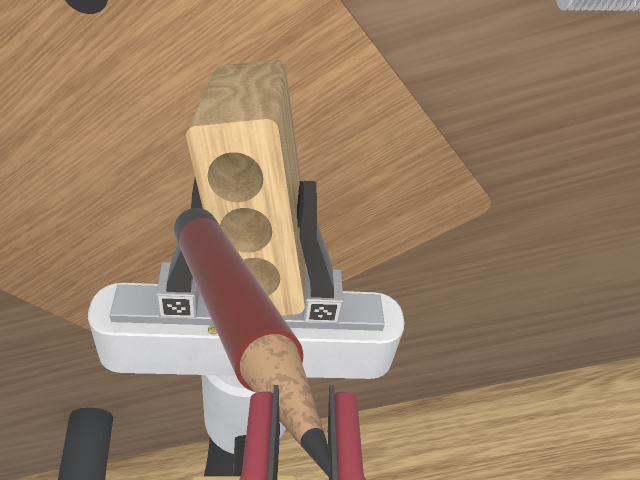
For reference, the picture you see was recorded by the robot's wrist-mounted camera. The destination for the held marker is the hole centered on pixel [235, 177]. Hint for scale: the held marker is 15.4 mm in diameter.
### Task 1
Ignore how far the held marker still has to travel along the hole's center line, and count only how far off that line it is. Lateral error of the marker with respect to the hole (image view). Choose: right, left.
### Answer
Left
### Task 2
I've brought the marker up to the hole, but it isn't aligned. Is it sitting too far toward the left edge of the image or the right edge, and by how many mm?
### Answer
The left edge, 8.8 mm
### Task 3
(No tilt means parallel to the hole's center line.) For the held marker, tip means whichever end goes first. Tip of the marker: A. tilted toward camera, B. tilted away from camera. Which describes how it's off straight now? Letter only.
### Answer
B
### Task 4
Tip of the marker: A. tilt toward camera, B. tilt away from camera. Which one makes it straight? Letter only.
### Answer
A
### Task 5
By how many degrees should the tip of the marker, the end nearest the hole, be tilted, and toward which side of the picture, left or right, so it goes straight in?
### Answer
15° to the right
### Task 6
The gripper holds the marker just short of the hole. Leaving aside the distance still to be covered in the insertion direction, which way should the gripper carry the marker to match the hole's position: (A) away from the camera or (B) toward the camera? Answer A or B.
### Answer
B
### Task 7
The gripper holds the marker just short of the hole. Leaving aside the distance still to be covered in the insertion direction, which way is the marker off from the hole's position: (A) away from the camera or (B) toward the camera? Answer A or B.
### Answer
A
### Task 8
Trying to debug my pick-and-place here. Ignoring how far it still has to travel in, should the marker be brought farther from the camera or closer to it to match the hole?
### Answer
Closer
